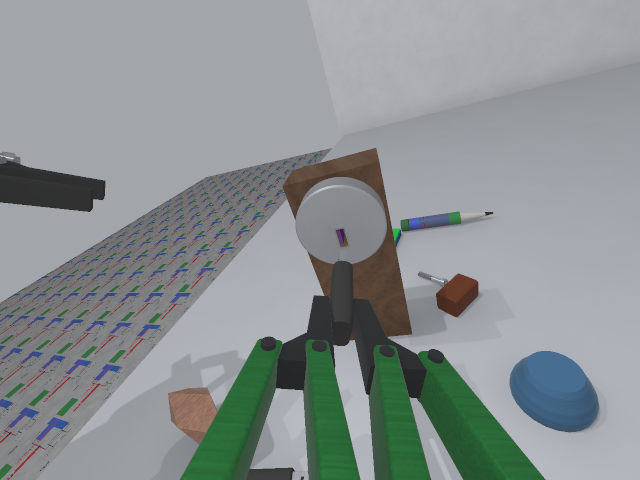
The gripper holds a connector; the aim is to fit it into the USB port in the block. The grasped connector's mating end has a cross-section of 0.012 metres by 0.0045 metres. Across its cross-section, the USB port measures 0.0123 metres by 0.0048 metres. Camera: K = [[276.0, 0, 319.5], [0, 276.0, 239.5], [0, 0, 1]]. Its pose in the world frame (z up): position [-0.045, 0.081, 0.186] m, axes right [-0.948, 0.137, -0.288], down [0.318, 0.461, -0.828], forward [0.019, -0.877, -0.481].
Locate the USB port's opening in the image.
[342, 238]
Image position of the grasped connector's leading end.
[342, 259]
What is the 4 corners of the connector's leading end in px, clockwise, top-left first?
[339, 249], [348, 250], [344, 268], [336, 267]
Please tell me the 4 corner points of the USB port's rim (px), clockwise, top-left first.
[335, 230], [343, 228], [348, 246], [340, 247]
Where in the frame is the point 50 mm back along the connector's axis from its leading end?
[340, 334]
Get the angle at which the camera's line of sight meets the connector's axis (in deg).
35.5 degrees
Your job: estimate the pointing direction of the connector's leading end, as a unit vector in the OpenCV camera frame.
[0.09, -0.52, 0.85]
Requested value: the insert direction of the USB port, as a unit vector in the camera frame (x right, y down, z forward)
[0.12, -0.53, 0.84]
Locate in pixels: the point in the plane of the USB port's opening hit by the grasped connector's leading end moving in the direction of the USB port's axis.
[343, 243]
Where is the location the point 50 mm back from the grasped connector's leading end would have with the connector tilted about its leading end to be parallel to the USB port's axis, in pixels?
[336, 334]
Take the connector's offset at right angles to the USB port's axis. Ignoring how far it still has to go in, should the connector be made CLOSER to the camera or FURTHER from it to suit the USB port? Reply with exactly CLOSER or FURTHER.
CLOSER
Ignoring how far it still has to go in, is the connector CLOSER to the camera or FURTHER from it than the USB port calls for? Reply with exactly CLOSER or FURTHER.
FURTHER
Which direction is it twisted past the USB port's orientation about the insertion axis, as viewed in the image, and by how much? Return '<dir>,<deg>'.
clockwise,22.5
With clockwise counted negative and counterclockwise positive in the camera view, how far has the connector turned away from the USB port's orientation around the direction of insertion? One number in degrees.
-22.5°
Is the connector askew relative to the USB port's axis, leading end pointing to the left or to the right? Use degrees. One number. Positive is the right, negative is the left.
-1.7
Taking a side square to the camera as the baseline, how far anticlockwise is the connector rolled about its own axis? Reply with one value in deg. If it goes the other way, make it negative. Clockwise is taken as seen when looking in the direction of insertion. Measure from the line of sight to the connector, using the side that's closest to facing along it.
-6.7
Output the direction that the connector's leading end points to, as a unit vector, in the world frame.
[-0.23, -0.97, 0.00]
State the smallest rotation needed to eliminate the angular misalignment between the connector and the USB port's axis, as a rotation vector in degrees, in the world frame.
[0, 0, -2]
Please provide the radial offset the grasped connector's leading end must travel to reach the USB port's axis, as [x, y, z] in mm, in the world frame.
[-0.1, 0.0, 3.6]
